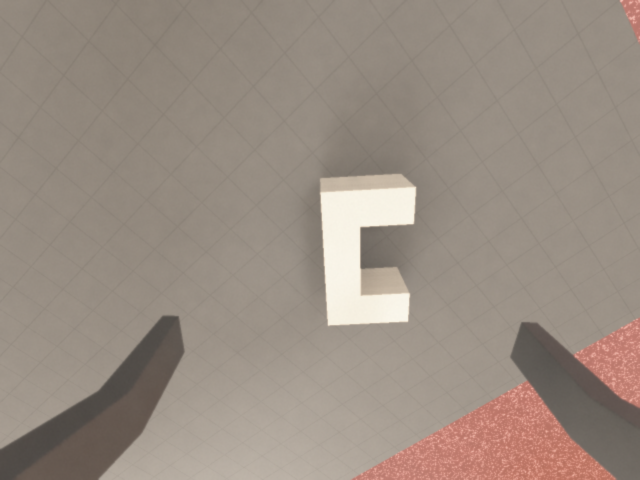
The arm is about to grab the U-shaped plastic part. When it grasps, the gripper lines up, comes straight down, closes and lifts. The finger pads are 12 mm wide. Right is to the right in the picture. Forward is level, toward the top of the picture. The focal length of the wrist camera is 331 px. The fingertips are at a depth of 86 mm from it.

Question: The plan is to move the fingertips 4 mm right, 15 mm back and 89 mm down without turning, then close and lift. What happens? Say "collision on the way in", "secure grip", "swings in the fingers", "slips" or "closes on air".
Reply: secure grip

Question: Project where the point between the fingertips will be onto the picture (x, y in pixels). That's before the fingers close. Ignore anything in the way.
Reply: (341, 248)

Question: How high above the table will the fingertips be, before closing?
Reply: 15 mm

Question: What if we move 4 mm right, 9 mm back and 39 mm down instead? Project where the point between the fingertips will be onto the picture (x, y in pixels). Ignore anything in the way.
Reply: (350, 288)

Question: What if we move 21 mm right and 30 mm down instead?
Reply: (402, 279)

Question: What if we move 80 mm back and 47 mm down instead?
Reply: (335, 406)

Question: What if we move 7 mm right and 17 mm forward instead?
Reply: (381, 280)
